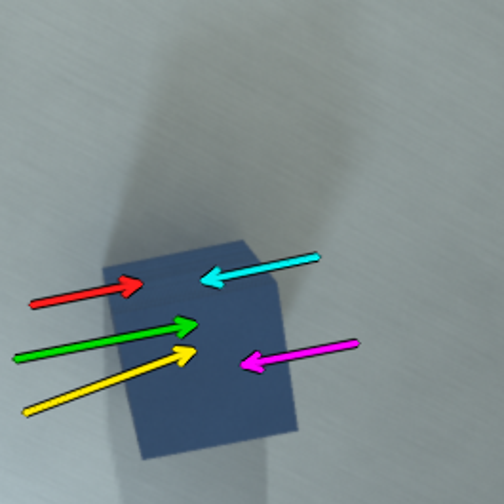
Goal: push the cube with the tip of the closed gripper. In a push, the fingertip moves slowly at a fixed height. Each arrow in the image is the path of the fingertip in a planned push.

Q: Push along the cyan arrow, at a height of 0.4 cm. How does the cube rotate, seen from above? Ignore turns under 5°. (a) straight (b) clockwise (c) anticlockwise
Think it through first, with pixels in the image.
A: The push goes from (316, 256) to (204, 280).
In the image, it goes mostly left.
The center of mass is at (194, 345). Projected to the push's height, it's at (185, 324).
The push's line passes above the center of mass.
Pushing left, above the center of mass, turns it counterclockwise.
Answer: c
